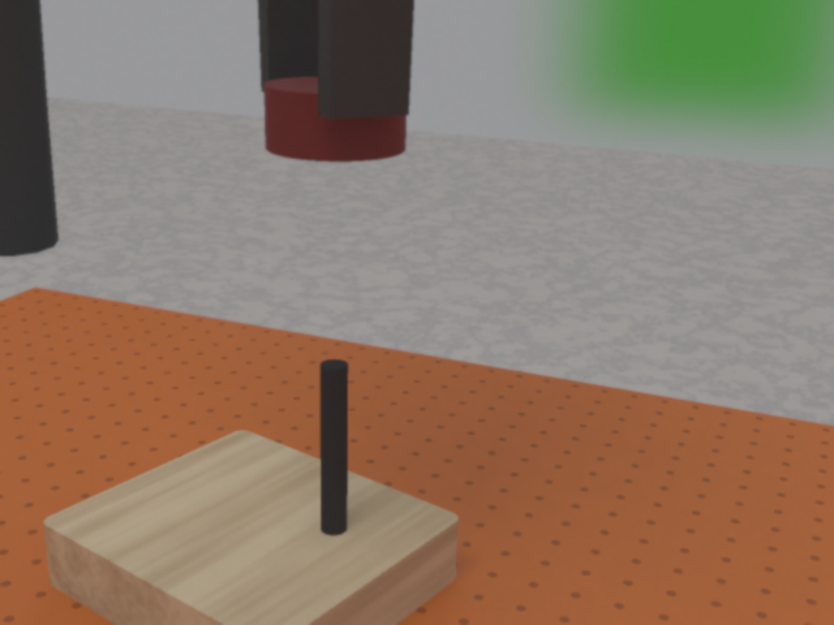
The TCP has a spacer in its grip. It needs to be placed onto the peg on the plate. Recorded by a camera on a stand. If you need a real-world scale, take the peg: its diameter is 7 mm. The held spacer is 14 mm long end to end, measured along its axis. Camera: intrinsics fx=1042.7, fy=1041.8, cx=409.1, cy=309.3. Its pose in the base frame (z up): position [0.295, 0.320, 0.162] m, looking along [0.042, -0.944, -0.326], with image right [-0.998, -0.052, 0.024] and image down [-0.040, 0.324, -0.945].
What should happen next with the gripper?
It's lined up and straight, so push it straight on.

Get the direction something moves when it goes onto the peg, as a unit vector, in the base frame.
[0.00, 0.00, -1.00]

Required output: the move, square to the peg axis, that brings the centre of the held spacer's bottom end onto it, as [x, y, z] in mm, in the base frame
[0.4, 0.0, 0.0]

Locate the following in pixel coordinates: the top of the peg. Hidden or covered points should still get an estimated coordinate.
(334, 364)

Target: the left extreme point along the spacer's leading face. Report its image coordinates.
(265, 147)

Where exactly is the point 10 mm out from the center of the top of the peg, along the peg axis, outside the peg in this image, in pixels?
(334, 326)

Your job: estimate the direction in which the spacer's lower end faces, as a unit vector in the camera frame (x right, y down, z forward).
[-0.02, 0.95, 0.33]

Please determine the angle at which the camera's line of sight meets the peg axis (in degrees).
68

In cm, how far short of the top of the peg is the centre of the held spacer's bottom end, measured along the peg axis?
5.4 cm

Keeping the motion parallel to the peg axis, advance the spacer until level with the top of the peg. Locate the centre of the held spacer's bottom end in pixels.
(335, 364)

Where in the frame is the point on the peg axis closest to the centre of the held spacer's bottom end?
(334, 148)
